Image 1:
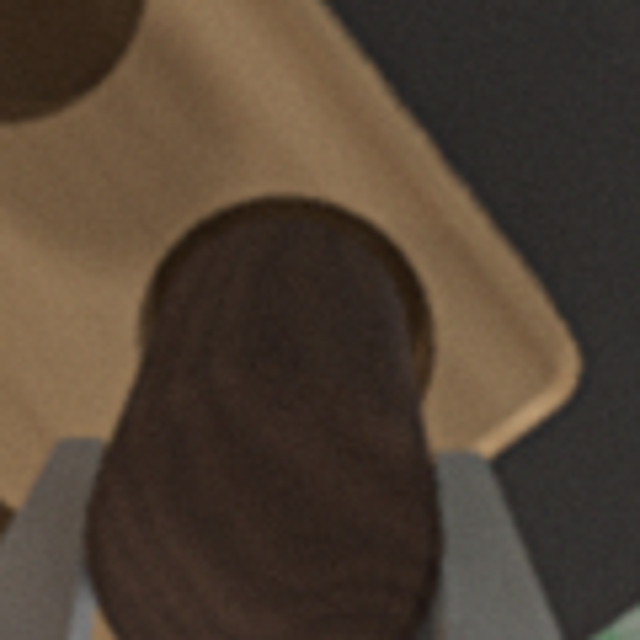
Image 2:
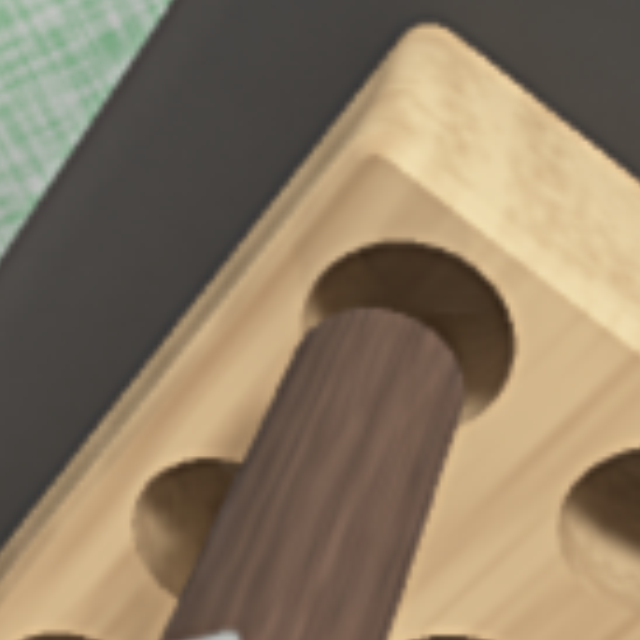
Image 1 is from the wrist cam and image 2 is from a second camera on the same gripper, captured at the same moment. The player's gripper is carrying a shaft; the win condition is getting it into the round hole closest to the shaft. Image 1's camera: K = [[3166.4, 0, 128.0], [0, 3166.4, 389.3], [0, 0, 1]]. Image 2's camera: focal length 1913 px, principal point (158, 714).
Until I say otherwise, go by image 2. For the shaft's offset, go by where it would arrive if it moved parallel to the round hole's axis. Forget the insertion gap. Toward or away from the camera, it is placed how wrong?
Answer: Too far away from the camera
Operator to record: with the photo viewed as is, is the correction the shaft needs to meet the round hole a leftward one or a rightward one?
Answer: Rightward
